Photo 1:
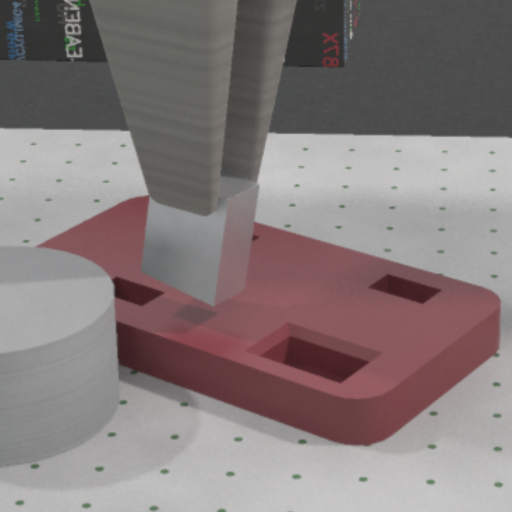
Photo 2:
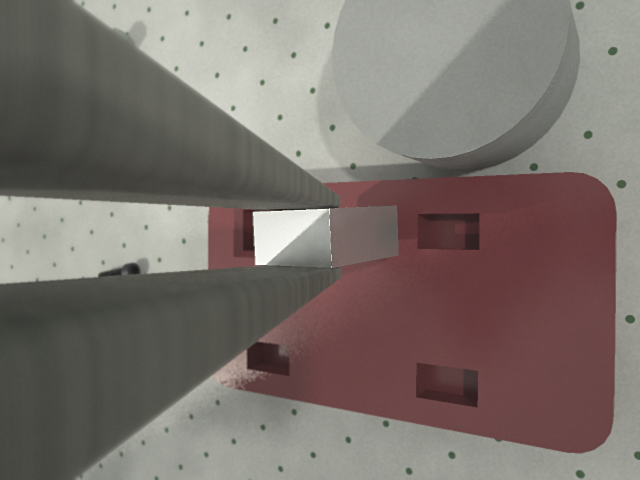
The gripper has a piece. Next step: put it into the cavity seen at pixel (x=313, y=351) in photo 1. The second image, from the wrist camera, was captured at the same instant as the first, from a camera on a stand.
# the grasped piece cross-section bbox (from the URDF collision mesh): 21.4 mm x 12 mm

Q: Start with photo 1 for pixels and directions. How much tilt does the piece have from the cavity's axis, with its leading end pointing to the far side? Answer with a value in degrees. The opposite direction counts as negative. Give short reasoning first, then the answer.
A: If it were straight, the piece would be seen about 64° from end-on
It's seen about 62° from end-on
Its rear end leans 64 - 62 = 2° to the near side, so its leading end points to the far side
Answer: 2

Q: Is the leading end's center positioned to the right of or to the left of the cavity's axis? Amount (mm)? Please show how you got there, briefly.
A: Leading end at [192, 280], cavity at [313, 351]
Gap along the axis ≈ 8.2 mm
Pushed straight in, it lands at [193, 312]
Its miss has a component of 118.3 px left
Scale that way ≈ 4.38 px/mm
Offset = 118.3 / 4.38 = 27.0 mm
Answer: 27.0 mm left

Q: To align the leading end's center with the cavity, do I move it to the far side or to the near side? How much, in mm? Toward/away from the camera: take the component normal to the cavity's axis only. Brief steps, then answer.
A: Photo 1: leading end at [192, 280], cavity at [313, 351]
Photo 2: leading end at [360, 230], cavity at [268, 230]
Let g be the gap along the axis, d the offset away from photo 1's camera, and s the offset to the right in photo 1
s ≈ -27.0 mm
In photo 1 it looks 16.6 mm out along the axis: 0.88 g + 0.47 d + 0.02 s = 16.6
In photo 2 it looks -23.2 mm out along the axis: 0.58 g - 0.5 d + 0.64 s = -23.2
Solving: g = 8.1 mm, d = 21.3 mm
Answer: 21.3 mm to the near side

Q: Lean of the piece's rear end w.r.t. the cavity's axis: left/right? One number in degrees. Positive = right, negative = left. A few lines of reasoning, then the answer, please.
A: Leading end at [192, 280]
10 mm back along its center line: [197, 242]
If it were straight, that would be at [190, 241]
The difference has a component of 6.6 px right
At about 4.34 px/mm, that's 6.6 / 4.34 = 1.5 mm
Its rear end leans asin(1.5 / 10) = 9° that way, so its leading end points left
Answer: 9
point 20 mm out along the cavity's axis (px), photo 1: [311, 270]
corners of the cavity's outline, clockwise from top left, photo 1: [256, 349], [289, 327], [370, 353], [338, 377]
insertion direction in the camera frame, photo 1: [0.03, 0.94, 0.33]
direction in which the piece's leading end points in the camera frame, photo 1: [-0.13, 0.93, 0.35]
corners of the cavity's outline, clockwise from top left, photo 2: [239, 209], [300, 208], [299, 252], [238, 250]
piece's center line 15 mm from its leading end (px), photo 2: [324, 234]
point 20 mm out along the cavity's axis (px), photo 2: [224, 229]
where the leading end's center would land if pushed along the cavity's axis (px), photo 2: [373, 231]
